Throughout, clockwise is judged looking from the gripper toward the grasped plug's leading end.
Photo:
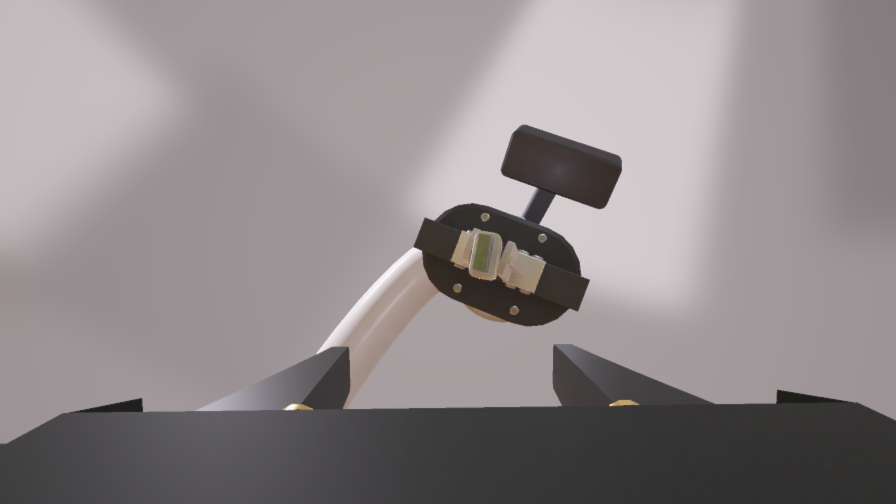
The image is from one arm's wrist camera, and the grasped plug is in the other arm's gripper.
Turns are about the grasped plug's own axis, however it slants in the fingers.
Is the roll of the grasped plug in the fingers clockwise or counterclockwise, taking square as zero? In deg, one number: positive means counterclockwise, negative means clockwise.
-10.6
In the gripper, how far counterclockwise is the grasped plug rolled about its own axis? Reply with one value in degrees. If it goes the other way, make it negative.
-10.6
